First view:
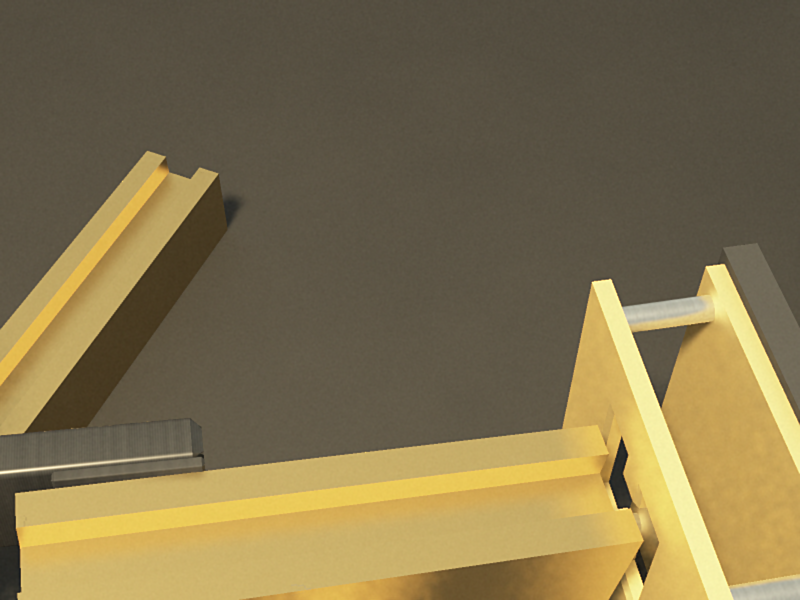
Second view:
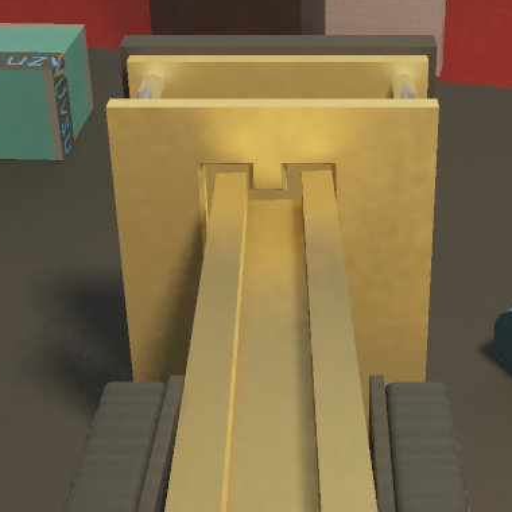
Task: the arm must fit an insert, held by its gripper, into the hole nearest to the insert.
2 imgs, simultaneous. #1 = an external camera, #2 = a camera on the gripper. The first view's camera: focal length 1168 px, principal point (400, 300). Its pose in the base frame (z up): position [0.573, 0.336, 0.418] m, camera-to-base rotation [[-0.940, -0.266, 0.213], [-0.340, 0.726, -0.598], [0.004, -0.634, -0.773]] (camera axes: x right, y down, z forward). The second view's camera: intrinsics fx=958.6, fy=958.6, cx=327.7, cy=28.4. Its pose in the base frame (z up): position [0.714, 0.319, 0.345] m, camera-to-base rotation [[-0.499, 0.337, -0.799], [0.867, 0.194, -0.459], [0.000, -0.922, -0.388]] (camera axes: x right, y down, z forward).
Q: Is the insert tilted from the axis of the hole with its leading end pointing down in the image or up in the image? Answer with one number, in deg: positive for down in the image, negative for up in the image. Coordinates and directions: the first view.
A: 1
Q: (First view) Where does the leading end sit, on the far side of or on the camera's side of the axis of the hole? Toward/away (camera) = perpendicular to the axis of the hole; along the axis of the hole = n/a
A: camera's side
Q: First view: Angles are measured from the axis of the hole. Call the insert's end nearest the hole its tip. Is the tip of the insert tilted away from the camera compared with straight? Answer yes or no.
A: yes
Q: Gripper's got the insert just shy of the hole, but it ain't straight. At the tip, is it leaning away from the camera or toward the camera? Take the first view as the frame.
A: Away
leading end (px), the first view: (601, 515)
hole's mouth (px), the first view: (621, 510)
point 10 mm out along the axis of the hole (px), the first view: (568, 518)
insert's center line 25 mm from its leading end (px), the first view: (470, 533)
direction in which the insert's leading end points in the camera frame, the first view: [0.96, -0.08, 0.25]
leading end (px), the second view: (275, 224)
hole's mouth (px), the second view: (268, 221)
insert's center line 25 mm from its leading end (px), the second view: (274, 286)
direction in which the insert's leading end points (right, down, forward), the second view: [-0.05, -0.26, 0.96]
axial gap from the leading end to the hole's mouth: 4.6 mm
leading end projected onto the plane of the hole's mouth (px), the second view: (276, 211)
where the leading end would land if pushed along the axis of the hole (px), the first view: (625, 511)
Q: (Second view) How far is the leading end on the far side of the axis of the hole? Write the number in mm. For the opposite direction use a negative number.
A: -2.6
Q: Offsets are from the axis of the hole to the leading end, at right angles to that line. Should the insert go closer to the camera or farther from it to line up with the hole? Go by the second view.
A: Farther
